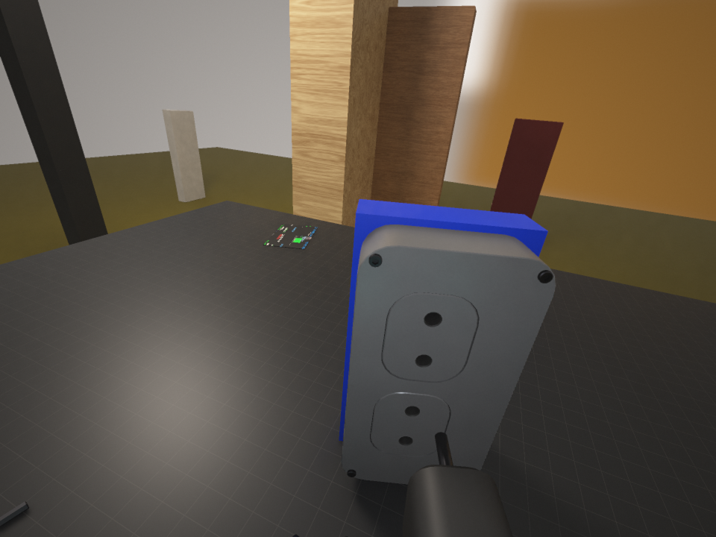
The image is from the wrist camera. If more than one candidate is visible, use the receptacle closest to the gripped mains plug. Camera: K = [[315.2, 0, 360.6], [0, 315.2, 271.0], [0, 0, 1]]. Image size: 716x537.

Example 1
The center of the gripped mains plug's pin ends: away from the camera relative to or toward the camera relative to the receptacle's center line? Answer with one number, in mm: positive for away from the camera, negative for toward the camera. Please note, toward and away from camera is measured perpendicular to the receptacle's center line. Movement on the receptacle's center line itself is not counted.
-6.8
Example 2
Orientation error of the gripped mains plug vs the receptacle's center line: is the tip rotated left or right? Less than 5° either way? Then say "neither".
neither
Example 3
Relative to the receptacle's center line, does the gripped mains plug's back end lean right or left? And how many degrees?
0°
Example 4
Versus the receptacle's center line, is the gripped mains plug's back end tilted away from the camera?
No
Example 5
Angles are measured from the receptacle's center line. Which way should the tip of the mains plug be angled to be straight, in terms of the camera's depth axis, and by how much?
Toward the camera, 3°
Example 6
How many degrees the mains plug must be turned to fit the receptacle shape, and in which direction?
3° clockwise
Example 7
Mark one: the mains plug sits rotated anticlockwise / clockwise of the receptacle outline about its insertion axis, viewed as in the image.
anticlockwise
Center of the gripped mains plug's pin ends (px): (437, 453)
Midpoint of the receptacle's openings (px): (408, 426)
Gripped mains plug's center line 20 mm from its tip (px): (447, 513)
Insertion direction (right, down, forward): [0.05, -0.45, 0.89]
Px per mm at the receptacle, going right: 2.3
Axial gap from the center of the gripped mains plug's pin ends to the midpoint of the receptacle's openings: 17.1 mm
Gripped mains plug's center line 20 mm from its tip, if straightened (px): (447, 515)
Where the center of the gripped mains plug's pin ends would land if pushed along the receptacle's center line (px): (430, 414)
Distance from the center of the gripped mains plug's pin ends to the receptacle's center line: 11.9 mm
